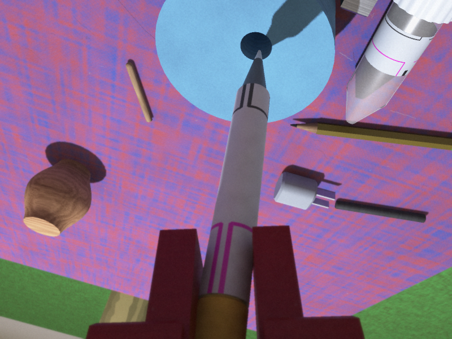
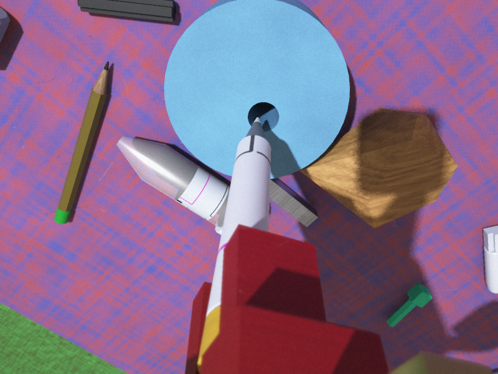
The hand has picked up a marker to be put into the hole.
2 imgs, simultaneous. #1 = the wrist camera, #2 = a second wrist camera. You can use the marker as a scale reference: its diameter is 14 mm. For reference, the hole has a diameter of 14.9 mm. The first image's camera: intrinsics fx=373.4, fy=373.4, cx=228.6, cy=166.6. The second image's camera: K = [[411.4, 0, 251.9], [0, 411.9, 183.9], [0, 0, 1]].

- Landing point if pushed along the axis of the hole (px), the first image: (259, 51)
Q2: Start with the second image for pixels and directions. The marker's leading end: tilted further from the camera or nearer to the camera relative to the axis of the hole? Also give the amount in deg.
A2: Nearer, 3°
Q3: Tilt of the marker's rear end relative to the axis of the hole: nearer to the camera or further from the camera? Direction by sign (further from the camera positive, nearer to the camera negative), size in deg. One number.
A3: 3
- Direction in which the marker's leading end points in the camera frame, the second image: [0.05, -0.53, 0.84]
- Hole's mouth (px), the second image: (263, 117)
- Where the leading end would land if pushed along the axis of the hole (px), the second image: (257, 118)
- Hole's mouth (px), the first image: (256, 46)
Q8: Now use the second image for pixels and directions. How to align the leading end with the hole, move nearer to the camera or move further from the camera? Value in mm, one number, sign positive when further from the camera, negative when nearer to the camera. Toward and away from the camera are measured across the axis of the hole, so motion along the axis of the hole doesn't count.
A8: -0.7
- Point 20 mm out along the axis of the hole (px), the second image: (262, 133)
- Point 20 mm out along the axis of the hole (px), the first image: (249, 72)
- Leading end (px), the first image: (259, 51)
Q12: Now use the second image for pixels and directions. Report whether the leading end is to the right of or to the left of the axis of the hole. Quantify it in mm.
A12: Left, 2.7 mm
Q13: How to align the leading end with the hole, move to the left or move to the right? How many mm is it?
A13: Right, 2.7 mm
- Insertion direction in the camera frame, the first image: [0.18, -0.76, 0.62]
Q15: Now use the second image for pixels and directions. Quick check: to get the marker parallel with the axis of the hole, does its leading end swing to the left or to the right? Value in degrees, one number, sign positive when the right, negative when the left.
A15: -1
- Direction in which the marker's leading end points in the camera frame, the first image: [0.13, -0.77, 0.63]
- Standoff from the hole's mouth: 0.2 mm
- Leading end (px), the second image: (257, 118)
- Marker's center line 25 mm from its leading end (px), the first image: (254, 84)
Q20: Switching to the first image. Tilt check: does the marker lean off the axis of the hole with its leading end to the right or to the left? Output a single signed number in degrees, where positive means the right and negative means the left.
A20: -3
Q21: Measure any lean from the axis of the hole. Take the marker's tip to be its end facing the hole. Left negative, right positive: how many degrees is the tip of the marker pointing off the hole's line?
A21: -3°
